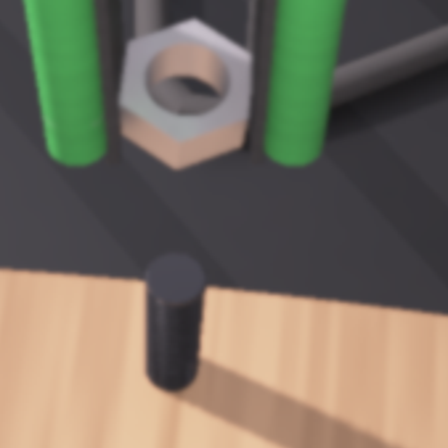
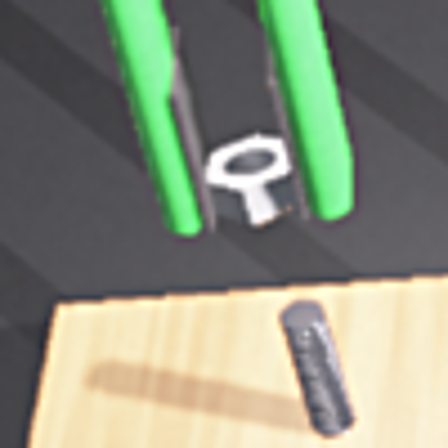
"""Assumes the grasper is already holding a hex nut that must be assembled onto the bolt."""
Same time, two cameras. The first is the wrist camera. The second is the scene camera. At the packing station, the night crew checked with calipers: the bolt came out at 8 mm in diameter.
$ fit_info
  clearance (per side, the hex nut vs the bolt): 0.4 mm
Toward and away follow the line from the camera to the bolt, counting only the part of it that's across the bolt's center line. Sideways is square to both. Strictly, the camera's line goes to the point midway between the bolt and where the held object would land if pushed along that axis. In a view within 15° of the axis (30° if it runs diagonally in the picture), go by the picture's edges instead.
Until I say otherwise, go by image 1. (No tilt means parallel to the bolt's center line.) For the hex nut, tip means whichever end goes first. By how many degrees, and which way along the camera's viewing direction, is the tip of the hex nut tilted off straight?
11° away from the camera

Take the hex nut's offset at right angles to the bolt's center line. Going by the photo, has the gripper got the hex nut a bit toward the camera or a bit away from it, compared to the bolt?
A bit away from the camera, 3.9 mm.

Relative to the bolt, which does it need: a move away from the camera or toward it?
toward

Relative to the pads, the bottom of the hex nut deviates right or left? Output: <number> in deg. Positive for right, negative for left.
-3
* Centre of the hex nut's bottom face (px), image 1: [183, 109]
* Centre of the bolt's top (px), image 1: [175, 277]
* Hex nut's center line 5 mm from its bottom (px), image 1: [186, 87]
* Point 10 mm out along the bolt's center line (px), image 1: [178, 235]
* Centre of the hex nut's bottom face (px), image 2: [260, 198]
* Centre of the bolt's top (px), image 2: [301, 313]
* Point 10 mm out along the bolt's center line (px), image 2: [287, 269]
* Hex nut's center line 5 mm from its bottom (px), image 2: [253, 172]
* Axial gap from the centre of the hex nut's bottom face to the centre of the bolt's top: 29.4 mm
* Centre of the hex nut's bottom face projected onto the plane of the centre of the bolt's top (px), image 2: [300, 330]
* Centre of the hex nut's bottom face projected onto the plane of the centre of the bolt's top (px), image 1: [176, 251]

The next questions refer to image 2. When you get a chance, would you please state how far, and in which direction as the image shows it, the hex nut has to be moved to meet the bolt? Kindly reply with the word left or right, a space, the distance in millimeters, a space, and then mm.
right 0.8 mm

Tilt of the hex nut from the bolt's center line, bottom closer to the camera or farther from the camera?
Closer

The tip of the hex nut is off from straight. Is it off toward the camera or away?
toward
